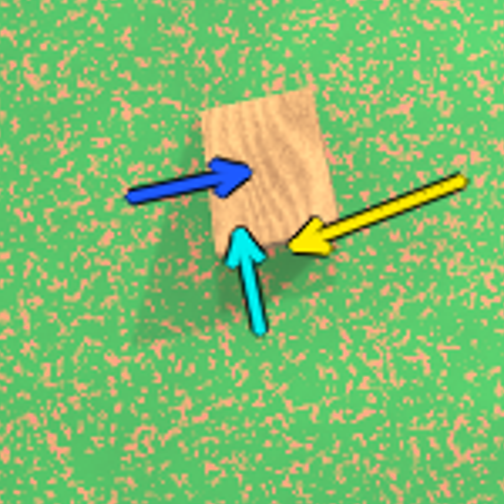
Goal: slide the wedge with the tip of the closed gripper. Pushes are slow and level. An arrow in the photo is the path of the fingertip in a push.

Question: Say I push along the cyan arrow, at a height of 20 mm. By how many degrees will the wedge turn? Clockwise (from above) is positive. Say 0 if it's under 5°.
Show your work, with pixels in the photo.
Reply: The push goes from (260, 330) to (240, 233).
In the photo, it goes mostly up.
The center of mass is at (272, 188). Projected to the push's height, it's at (267, 184).
The push's line passes left of the center of mass.
Pushing up, left of the center of mass, turns it clockwise.
Answer: 14
